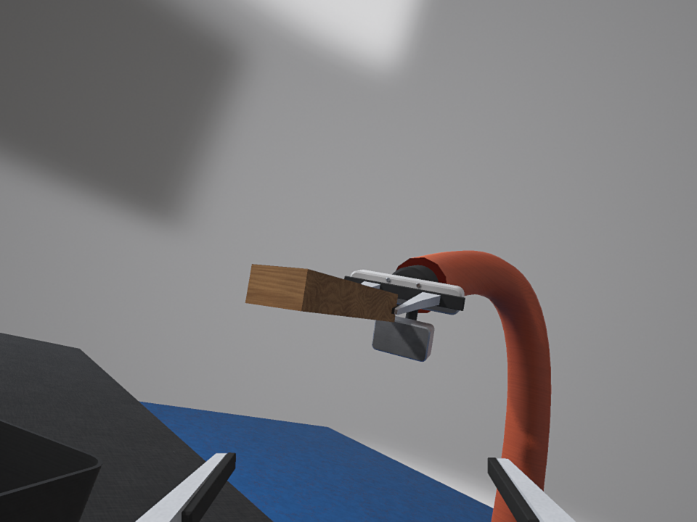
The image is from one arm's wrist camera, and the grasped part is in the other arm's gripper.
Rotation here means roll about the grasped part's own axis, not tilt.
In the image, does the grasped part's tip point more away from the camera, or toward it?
Toward

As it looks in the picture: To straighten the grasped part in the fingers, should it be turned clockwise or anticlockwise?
Clockwise

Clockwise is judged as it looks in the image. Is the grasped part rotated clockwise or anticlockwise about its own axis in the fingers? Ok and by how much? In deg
4° anticlockwise

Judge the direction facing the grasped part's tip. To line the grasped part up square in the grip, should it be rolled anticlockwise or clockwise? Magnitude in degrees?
4° clockwise
